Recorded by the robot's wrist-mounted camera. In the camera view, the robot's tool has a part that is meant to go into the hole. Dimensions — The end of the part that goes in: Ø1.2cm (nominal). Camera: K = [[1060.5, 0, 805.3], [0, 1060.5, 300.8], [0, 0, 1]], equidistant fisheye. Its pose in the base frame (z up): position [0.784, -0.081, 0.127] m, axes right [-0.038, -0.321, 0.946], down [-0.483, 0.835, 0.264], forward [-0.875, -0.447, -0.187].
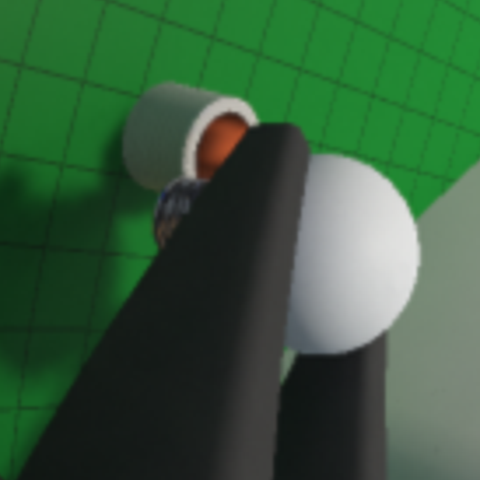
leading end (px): (178, 215)
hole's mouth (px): (224, 153)
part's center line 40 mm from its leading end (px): (400, 275)
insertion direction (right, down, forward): [-0.95, -0.26, 0.19]
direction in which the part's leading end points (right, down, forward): [-0.96, -0.22, 0.16]
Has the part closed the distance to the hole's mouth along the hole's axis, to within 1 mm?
yes
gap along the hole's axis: 0.0004 m
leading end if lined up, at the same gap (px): (226, 154)
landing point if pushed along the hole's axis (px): (176, 214)
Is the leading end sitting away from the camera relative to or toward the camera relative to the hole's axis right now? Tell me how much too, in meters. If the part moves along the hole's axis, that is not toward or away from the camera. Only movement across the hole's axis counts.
toward, 0.0063 m
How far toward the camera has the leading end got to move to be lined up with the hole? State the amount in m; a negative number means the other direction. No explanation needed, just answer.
-0.0063
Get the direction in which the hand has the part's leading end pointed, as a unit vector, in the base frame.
[0.01, 0.05, -1.00]
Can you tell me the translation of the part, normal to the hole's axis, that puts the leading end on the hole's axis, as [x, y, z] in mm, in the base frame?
[-1.5, -12.2, 0.0]
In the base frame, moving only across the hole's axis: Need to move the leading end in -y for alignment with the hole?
yes
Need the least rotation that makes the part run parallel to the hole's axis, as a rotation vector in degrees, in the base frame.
[-3, 0, 0]
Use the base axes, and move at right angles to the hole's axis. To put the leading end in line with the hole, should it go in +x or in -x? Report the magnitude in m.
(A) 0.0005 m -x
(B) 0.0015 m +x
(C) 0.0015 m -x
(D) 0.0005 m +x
C
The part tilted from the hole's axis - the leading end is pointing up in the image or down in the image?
down
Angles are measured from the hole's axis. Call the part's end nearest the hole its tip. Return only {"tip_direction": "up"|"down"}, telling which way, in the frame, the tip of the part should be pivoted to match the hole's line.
{"tip_direction": "up"}
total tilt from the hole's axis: 3 degrees
